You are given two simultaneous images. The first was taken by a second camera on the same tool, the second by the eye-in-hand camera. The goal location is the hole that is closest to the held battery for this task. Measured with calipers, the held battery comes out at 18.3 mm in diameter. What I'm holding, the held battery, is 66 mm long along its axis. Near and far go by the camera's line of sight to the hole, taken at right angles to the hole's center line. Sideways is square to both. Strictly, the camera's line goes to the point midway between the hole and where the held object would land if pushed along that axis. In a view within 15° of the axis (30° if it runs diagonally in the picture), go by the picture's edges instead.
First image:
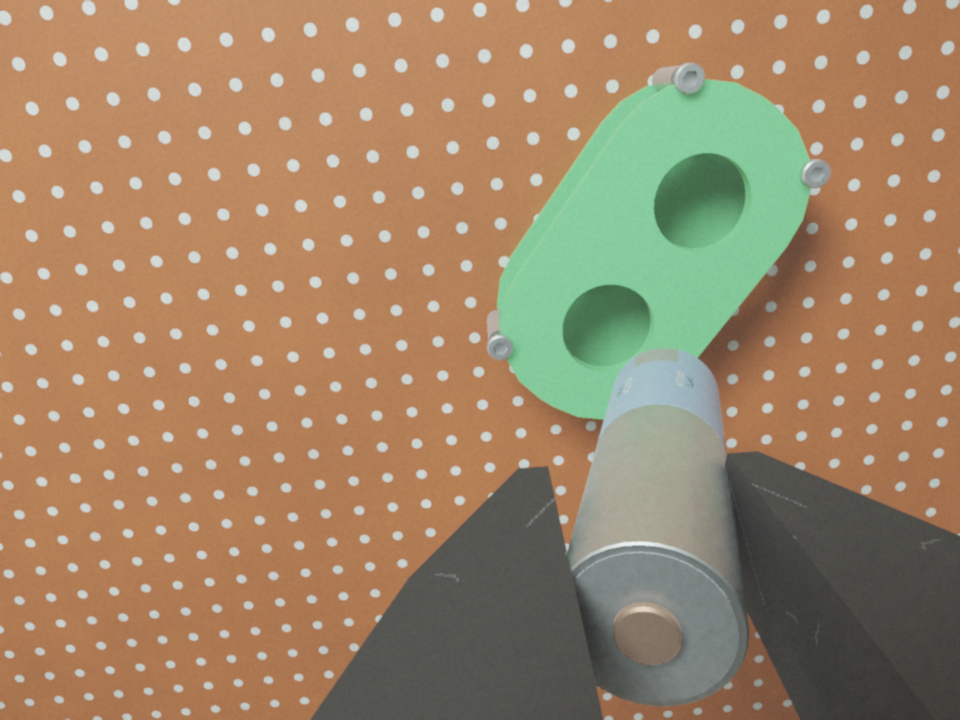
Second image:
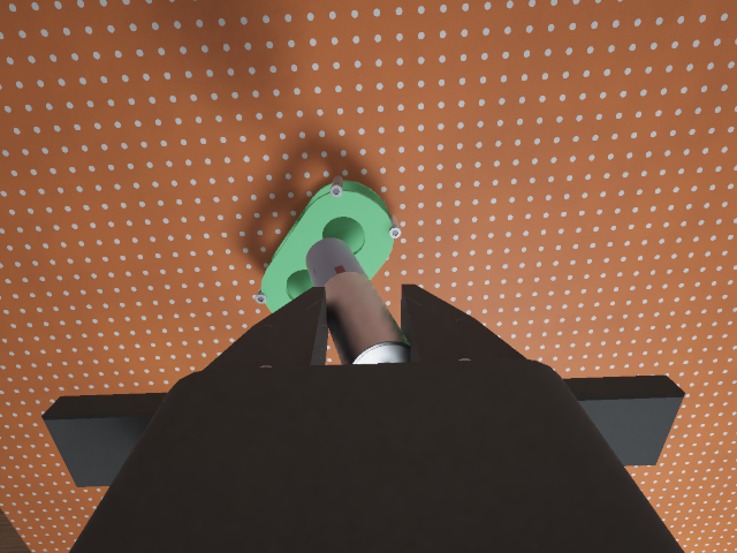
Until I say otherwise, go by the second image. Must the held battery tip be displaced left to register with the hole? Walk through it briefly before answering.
Tip at [329, 259], hole at [343, 237]
Gap along the axis ≈ 31.7 mm
Pushed straight in, it lands at [333, 232]
Its miss has a component of 10.6 px left
Scale that way ≈ 2.19 px/mm
Offset = 10.6 / 2.19 = 4.8 mm
Answer: No

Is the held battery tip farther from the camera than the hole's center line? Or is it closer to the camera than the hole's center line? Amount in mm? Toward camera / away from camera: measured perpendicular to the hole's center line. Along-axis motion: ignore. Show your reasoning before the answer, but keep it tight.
The second image: tip at [329, 259], hole at [343, 237]
The first image: tip at [664, 397], hole at [608, 329]
Let g be the gap along the axis, d the offset away from the second image's camera, and s the offset to the right in the second image
s ≈ -4.9 mm
In the second image it looks 8.8 mm out along the axis: 0.34 g + 0.94 d + 0.04 s = 8.8
In the first image it looks 15.4 mm out along the axis: 0.36 g - 0.75 d - 0.56 s = 15.4
Solving: g = 31.4 mm, d = -1.8 mm
Answer: Closer, 1.8 mm

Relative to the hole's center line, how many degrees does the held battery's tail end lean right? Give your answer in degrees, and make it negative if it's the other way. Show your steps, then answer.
Tip at [329, 259]
50 mm back along its center line: [366, 336]
If it were straight, that would be at [317, 331]
The difference has a component of 49.4 px right
At about 3.63 px/mm, that's 49.4 / 3.63 = 13.6 mm
Its tail end leans asin(13.6 / 50) = 16° that way, so its tip points left
Answer: 16

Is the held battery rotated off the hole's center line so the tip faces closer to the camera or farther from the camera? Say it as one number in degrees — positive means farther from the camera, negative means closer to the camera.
-1
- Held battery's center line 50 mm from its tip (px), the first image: [653, 546]
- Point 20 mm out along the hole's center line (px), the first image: [626, 361]
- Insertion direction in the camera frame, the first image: [-0.01, -0.35, 0.94]
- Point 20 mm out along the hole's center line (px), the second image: [342, 254]
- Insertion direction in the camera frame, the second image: [-0.03, -0.43, 0.90]
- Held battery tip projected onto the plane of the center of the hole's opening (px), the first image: [628, 339]

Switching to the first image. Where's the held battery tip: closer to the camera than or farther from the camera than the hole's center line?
Farther

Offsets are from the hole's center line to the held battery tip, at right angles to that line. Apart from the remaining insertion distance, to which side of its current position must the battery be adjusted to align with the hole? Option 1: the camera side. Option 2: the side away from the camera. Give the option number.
1
